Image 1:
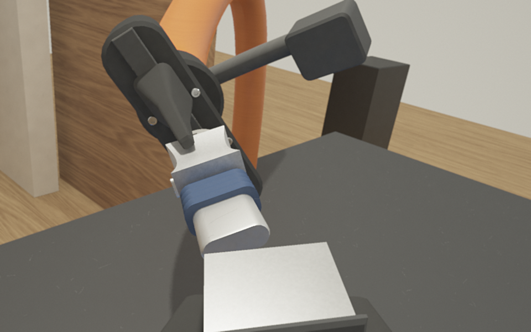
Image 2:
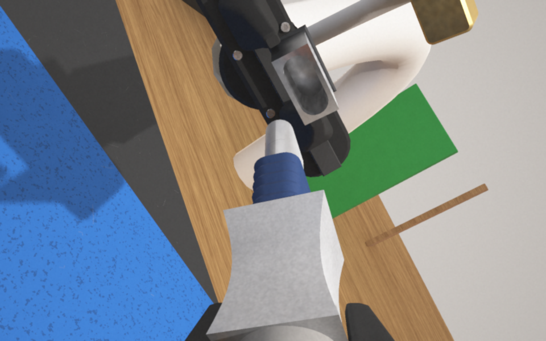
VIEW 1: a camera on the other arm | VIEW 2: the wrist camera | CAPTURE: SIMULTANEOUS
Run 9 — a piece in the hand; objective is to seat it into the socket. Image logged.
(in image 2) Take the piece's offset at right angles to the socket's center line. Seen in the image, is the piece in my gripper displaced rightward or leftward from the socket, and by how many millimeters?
Leftward, 10 mm

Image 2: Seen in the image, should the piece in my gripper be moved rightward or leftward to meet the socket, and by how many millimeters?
Rightward, 10 mm
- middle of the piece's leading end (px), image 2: (285, 146)
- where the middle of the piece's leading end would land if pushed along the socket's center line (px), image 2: (283, 114)
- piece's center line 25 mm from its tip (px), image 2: (286, 197)
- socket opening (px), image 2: (306, 86)
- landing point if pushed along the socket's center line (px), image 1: (243, 313)

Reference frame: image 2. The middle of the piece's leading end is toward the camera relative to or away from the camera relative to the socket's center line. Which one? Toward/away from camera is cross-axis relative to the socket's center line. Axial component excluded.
away
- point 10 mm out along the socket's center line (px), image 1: (261, 245)
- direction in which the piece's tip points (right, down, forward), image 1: [0.28, 0.37, -0.89]
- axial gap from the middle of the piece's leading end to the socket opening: 27 mm

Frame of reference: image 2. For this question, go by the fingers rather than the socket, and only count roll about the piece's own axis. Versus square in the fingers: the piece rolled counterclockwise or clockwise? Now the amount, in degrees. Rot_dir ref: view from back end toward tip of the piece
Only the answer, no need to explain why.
16 degrees counterclockwise

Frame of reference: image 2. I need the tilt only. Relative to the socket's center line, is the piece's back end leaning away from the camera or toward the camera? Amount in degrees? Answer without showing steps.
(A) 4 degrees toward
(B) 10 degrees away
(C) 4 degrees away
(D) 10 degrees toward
B

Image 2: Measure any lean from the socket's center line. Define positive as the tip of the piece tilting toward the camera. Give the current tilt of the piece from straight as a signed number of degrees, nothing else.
10

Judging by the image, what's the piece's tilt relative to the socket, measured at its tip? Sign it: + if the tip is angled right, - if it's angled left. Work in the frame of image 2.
2°

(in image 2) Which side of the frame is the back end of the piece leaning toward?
Left

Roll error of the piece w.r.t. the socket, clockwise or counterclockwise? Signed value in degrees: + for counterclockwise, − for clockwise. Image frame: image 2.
-12
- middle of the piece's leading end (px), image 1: (236, 244)
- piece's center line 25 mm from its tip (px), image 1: (222, 206)
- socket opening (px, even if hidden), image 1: (266, 272)
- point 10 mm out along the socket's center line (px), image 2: (308, 95)
